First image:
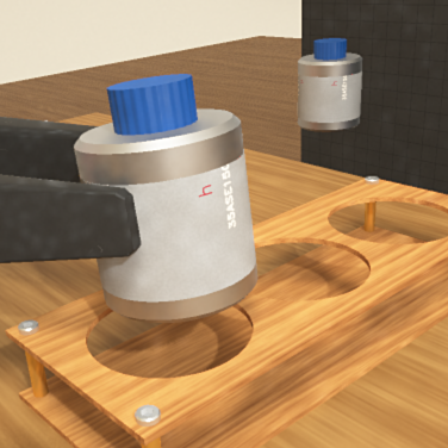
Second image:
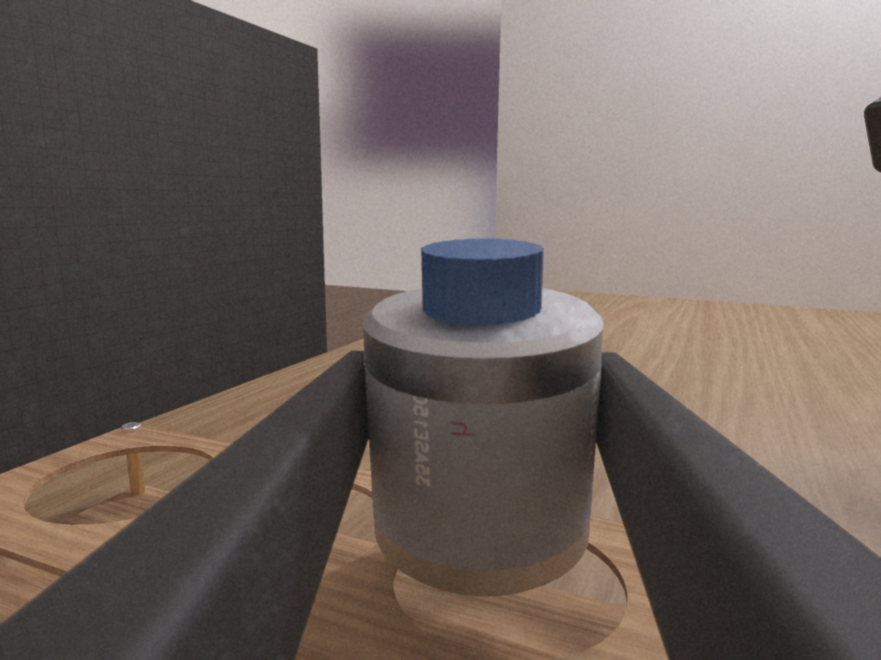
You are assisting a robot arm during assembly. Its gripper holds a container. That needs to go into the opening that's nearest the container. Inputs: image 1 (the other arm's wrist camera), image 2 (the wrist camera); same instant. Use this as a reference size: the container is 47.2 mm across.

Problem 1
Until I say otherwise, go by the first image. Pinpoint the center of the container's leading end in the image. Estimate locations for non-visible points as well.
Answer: (181, 290)

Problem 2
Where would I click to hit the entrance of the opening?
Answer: (169, 329)

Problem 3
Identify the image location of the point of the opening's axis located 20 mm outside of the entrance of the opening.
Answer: (163, 271)

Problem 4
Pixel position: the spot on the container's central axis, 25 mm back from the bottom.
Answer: (169, 213)

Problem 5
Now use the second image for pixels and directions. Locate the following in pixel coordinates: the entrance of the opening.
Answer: (508, 576)

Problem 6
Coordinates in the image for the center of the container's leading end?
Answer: (480, 527)

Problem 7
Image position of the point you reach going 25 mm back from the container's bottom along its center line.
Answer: (481, 426)

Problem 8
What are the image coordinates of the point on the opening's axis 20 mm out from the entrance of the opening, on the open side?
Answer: (510, 494)

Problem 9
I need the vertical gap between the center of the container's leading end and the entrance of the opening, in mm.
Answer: 11 mm

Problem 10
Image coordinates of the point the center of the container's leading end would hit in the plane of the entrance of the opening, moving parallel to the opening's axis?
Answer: (479, 570)

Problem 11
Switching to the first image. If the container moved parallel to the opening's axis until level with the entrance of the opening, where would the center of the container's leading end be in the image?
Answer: (184, 320)

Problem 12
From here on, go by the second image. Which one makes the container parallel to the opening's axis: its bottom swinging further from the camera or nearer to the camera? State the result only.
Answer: Nearer

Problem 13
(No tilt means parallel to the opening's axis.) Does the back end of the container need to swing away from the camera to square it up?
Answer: Yes

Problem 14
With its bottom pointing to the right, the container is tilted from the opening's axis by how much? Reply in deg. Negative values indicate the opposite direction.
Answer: 1

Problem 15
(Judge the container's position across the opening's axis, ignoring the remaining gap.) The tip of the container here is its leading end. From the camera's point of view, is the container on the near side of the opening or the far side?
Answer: The far side.

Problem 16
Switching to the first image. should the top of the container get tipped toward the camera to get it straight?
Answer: yes

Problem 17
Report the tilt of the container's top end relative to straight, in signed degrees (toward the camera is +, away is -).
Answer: -4°
